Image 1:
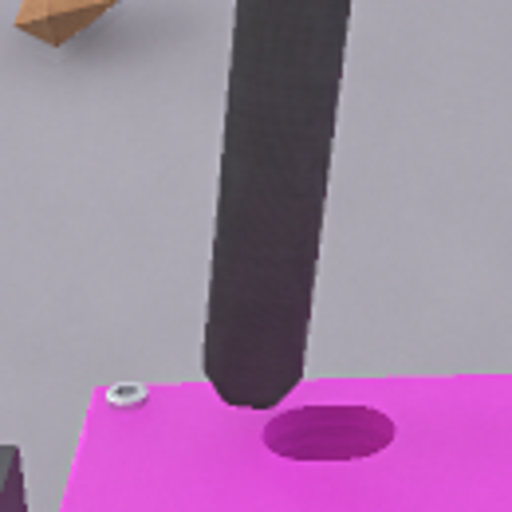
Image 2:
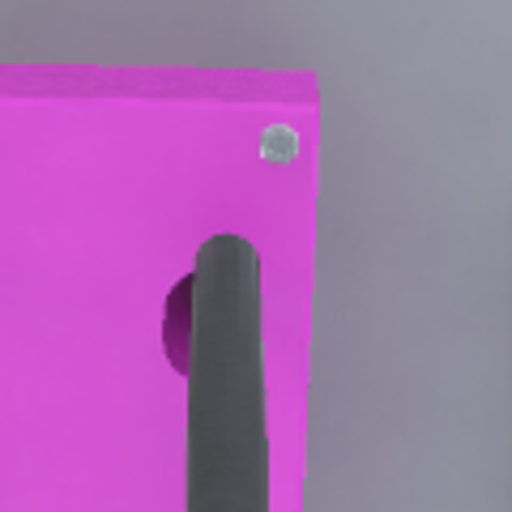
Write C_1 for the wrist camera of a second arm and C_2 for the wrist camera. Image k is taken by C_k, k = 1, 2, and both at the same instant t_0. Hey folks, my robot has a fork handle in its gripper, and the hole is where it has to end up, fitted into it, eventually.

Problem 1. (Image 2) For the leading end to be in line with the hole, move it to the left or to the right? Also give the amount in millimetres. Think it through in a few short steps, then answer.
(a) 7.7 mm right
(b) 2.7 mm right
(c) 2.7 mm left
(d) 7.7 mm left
Leading end at [226, 265], hole at [209, 327]
Gap along the axis ≈ 4.0 mm
Pushed straight in, it lands at [227, 259]
Its miss has a component of 18.8 px to the right
Scale that way ≈ 7.06 px/mm
Offset = 18.8 / 7.06 = 2.7 mm
Final answer: c
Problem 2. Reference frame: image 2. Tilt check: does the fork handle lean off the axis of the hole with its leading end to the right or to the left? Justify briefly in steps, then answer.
Leading end at [226, 265]
50 mm back along its center line: [226, 432]
If it were straight, that would be at [211, 363]
The difference has a component of 15.5 px to the right
At about 8.93 px/mm, that's 15.5 / 8.93 = 1.7 mm
Its back end leans asin(1.7 / 50) = 2° that way, so its leading end points to the left
Final answer: left
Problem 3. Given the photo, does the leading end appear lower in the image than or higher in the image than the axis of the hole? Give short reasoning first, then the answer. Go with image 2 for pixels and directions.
Leading end at [226, 265], hole at [209, 327]
Gap along the axis ≈ 4.0 mm
Pushed straight in, it lands at [227, 259]
Its miss has a component of 67.8 px toward the top of the picture
Scale that way ≈ 6.84 px/mm
Offset = 67.8 / 6.84 = 9.9 mm
Final answer: higher
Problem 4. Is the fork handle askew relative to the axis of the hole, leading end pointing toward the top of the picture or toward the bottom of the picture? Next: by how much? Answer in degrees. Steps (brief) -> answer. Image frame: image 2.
Leading end at [226, 265]
50 mm back along its center line: [226, 432]
If it were straight, that would be at [211, 363]
The difference has a component of 71.1 px toward the bottom of the picture
At about 8.53 px/mm, that's 71.1 / 8.53 = 8.3 mm
Its back end leans asin(8.3 / 50) = 10° that way, so its leading end points toward the top of the picture
Final answer: 10° up
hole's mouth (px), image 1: [328, 432]
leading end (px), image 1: [249, 397]
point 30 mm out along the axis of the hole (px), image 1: [317, 215]
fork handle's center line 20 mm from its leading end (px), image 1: [265, 254]
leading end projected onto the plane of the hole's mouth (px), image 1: [251, 424]
